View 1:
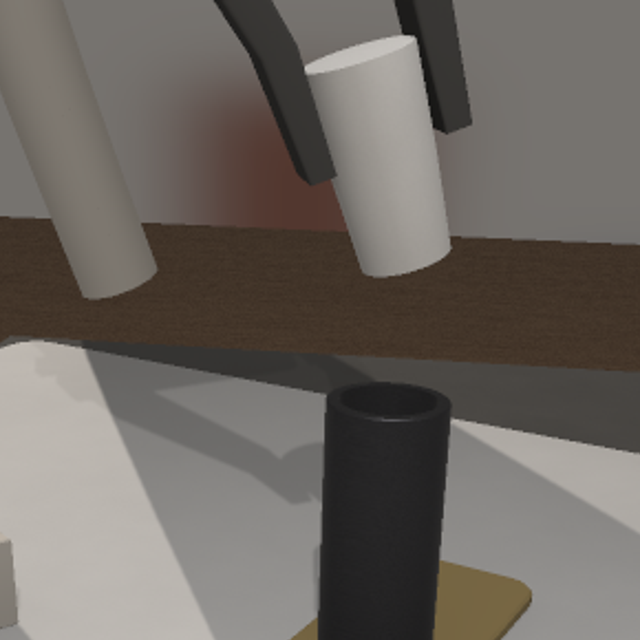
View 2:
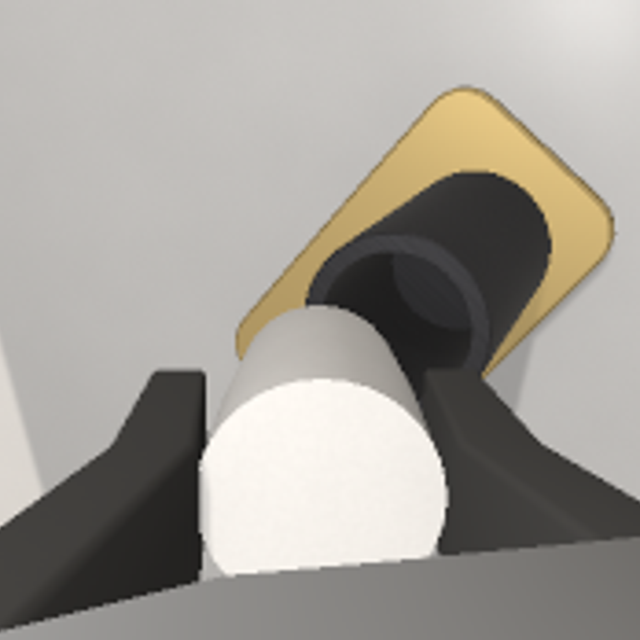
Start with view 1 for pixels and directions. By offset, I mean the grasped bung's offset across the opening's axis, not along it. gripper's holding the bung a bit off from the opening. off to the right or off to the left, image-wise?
to the right
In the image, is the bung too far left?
No
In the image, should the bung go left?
Yes
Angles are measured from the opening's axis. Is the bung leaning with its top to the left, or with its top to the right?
Top to the left
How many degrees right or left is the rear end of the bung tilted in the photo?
16° left.
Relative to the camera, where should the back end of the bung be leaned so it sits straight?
Away from the camera
